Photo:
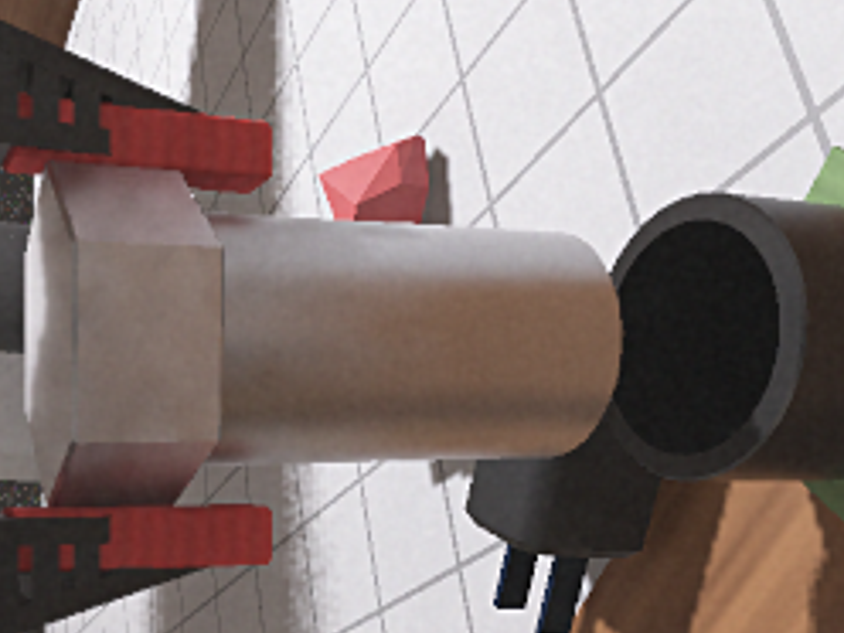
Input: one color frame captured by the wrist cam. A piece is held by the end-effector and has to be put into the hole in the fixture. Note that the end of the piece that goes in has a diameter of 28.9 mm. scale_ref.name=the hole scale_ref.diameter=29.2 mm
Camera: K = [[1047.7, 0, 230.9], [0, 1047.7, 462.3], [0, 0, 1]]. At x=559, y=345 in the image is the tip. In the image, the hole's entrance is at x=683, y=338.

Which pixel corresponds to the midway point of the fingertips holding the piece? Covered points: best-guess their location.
x=261, y=346

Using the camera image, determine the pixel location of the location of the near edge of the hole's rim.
x=778, y=342

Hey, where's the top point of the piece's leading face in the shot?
x=565, y=248

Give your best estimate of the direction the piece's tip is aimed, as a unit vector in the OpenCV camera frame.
[0.95, -0.02, 0.32]

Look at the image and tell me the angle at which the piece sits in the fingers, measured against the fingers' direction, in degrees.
1

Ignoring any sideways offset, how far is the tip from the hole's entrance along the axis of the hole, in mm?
11.7 mm

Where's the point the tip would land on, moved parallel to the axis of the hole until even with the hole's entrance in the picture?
x=632, y=349

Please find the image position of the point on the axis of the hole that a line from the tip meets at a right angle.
x=607, y=334

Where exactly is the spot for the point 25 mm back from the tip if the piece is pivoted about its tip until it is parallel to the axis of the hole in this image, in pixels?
x=386, y=338

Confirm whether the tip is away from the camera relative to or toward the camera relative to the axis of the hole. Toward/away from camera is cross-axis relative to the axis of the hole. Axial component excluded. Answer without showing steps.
away

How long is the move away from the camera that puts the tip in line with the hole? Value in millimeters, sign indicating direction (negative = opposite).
-9.2

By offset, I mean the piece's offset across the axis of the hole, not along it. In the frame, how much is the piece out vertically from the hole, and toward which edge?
1.6 mm, toward the bottom edge

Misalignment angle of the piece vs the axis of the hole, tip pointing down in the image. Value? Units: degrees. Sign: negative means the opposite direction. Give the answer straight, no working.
-1
